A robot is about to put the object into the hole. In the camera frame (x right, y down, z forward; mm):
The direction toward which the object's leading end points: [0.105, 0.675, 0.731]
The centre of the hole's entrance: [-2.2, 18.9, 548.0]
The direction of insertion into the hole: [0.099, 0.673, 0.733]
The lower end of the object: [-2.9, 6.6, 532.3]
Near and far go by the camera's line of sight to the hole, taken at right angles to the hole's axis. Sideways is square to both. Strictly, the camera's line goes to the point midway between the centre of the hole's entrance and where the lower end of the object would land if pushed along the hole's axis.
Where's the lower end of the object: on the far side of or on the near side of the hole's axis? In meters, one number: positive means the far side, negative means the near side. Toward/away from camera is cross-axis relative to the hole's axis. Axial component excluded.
-0.0017

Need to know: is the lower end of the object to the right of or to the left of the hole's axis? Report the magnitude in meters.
Right, 0.0010 m

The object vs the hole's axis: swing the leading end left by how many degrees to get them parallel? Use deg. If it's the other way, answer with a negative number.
0
